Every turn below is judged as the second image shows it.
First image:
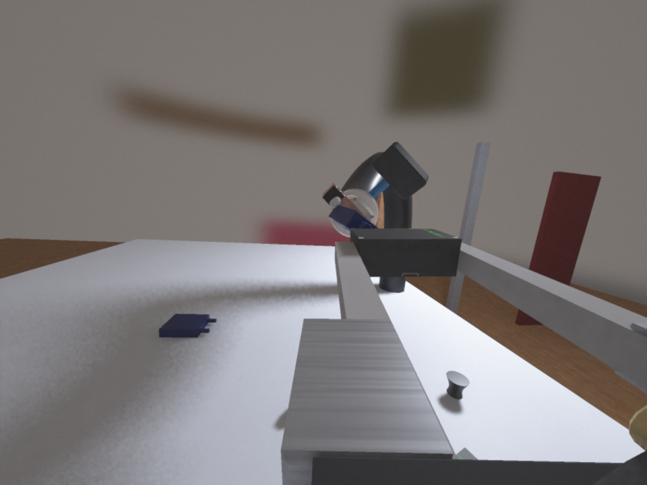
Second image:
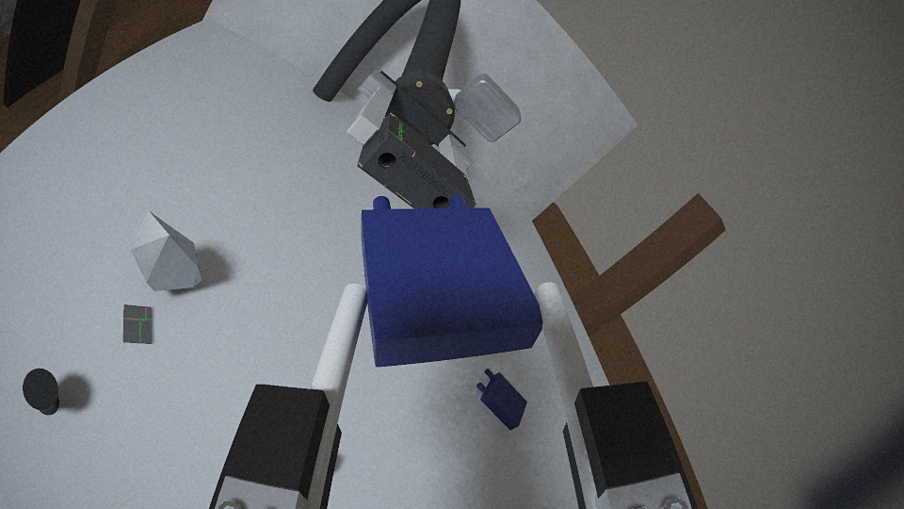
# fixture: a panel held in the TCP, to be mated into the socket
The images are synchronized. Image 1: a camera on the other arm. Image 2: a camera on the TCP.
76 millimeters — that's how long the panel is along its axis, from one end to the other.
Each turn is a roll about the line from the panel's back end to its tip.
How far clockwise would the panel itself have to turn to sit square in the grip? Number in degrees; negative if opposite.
-9.5
